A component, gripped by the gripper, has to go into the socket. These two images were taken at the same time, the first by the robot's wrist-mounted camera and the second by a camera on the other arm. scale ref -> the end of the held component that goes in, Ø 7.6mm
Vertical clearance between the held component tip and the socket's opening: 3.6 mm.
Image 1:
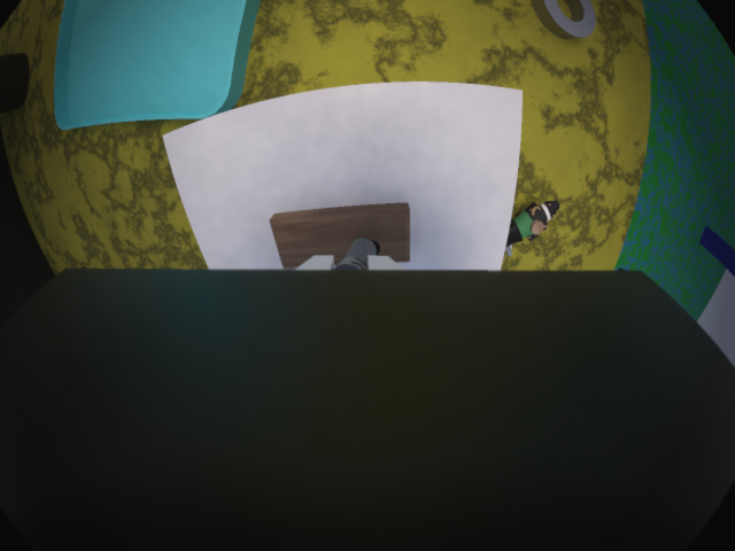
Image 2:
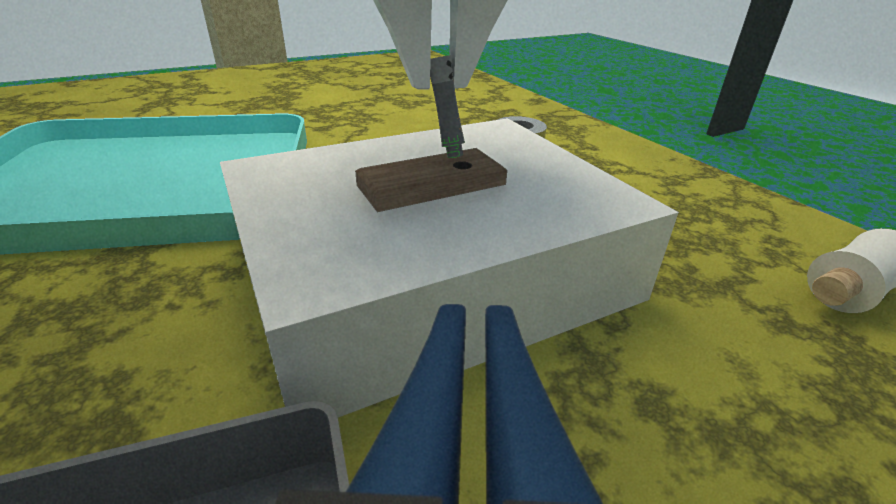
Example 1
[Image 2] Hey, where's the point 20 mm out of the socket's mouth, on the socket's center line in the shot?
[464, 123]
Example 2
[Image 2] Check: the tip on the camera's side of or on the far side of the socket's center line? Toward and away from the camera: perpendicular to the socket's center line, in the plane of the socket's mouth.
far side
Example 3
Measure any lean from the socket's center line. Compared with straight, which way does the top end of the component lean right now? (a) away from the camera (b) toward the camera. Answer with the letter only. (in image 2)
a
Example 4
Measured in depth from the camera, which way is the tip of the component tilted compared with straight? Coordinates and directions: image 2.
Toward the camera
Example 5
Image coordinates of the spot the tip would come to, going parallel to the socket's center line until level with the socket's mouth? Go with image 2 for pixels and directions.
[455, 163]
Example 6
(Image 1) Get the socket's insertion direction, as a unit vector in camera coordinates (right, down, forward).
[0.05, -0.58, 0.81]
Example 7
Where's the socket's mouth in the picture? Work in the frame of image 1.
[370, 248]
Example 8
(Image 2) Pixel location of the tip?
[455, 156]
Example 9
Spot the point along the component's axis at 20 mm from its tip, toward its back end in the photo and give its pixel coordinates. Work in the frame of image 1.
[358, 259]
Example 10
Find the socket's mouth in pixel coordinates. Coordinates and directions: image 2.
[462, 165]
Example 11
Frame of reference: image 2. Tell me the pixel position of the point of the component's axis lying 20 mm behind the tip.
[447, 112]
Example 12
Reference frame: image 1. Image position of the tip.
[364, 247]
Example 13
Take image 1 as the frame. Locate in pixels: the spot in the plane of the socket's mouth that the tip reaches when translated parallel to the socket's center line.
[365, 243]
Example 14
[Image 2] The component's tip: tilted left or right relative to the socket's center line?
right
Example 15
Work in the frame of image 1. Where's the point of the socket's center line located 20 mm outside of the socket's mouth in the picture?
[369, 274]
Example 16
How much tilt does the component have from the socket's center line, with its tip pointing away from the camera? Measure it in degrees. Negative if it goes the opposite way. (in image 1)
17
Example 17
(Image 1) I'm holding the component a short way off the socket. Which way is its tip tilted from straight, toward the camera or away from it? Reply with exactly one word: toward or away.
away
